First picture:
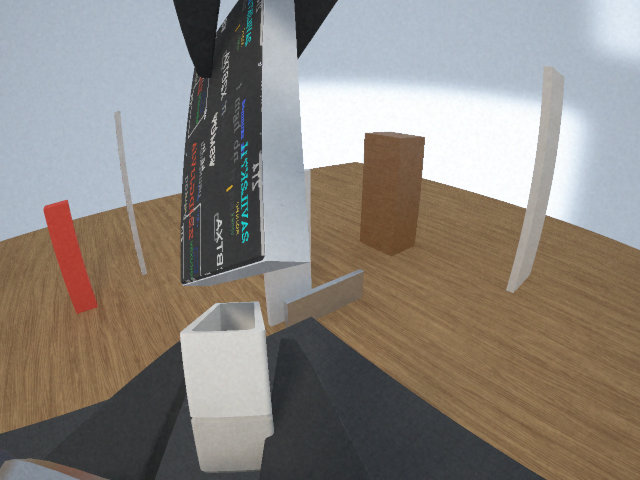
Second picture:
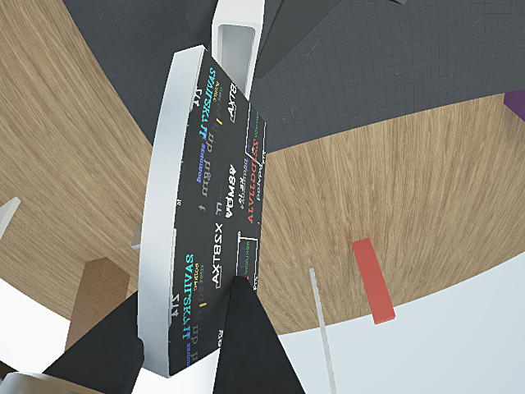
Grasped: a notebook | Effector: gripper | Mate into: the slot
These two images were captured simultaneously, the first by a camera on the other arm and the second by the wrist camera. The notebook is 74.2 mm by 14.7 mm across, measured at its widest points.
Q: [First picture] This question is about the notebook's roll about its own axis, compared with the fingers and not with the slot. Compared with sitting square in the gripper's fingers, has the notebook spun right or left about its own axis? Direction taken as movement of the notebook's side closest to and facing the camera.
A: right
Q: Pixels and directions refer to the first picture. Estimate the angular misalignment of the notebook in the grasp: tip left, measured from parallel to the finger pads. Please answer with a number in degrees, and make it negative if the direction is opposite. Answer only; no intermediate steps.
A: 0.9
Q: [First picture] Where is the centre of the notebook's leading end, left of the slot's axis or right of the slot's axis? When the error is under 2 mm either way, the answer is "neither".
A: neither
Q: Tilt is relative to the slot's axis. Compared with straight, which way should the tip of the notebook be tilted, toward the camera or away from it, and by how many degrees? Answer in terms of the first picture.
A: Away from the camera, 6.2°
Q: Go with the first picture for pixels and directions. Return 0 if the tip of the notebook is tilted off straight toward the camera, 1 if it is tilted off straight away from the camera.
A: 0
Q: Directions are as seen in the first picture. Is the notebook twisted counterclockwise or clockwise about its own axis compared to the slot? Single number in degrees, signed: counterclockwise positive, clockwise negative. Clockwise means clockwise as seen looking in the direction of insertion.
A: 27.5
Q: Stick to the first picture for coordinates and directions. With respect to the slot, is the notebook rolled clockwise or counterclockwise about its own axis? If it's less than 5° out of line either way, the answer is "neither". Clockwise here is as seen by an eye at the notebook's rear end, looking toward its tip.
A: counterclockwise
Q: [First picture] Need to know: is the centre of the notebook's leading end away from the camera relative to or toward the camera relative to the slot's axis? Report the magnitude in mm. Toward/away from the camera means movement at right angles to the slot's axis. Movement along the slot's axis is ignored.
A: toward, 4 mm
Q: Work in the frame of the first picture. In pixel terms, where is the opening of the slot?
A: (232, 312)
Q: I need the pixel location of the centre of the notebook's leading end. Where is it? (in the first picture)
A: (228, 277)
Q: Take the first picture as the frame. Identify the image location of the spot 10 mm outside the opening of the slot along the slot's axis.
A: (230, 283)
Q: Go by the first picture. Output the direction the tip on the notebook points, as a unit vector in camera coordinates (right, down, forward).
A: [0.07, 0.98, -0.19]
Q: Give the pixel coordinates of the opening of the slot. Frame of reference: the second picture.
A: (231, 81)
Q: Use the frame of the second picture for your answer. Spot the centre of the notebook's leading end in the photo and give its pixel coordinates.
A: (230, 94)
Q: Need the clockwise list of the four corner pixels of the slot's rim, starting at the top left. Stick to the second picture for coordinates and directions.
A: (217, 23), (256, 27), (241, 119), (216, 117)
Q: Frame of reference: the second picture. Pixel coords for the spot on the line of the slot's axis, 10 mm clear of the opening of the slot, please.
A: (229, 96)
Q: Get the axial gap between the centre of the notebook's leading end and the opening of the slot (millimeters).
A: 12 mm
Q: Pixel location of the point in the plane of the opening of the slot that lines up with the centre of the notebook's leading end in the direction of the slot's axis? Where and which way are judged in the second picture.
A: (232, 76)
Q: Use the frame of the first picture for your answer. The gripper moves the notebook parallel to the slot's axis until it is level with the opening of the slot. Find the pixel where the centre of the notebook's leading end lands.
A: (230, 313)
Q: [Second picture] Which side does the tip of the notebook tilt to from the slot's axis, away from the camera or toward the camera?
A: toward
